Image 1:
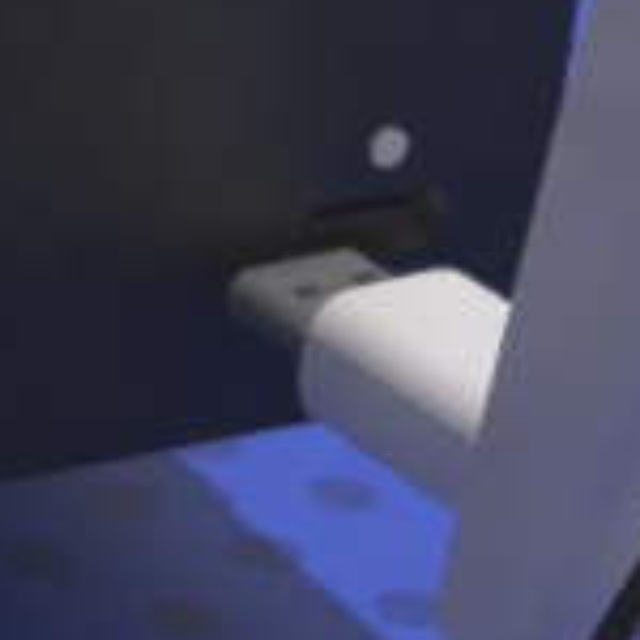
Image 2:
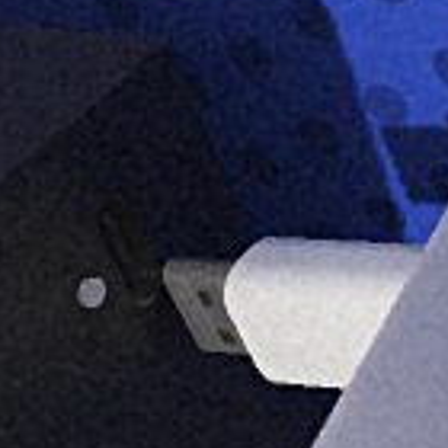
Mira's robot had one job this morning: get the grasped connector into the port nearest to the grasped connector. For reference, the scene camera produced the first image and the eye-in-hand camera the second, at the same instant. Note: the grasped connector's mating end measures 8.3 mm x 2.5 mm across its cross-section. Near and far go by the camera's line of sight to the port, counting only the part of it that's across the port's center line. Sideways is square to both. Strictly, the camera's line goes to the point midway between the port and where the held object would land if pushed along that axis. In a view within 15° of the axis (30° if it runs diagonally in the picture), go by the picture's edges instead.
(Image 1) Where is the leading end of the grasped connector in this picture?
(289, 280)
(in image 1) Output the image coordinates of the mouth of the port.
(372, 226)
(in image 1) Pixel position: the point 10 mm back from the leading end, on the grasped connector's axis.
(419, 366)
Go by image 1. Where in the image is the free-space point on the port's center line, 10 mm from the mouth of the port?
(489, 311)
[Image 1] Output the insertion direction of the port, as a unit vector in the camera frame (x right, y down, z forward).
[-0.60, -0.34, 0.72]
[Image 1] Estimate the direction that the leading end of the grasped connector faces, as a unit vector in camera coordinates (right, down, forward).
[-0.66, -0.33, 0.67]
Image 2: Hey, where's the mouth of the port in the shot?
(130, 251)
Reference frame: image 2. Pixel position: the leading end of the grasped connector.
(190, 304)
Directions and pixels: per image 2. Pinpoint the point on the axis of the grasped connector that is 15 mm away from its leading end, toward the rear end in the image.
(361, 316)
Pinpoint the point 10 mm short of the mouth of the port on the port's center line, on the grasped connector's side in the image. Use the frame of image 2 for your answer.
(250, 267)
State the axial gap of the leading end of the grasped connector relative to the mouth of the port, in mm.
2 mm
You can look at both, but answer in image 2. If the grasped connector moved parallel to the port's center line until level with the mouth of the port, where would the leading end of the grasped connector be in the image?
(172, 301)
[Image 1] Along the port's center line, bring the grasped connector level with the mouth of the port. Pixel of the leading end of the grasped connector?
(272, 266)
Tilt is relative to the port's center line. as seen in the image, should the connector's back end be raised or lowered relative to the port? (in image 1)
it should be lowered.
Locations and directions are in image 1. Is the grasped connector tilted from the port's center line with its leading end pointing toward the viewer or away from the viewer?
toward
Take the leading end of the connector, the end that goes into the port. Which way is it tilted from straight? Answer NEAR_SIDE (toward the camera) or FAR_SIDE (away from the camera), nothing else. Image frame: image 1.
NEAR_SIDE
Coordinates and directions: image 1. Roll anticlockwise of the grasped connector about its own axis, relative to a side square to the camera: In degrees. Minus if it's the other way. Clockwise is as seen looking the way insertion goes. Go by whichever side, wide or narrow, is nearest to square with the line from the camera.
35
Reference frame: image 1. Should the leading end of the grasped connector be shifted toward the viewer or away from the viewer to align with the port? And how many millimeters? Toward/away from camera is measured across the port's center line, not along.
away, 4 mm
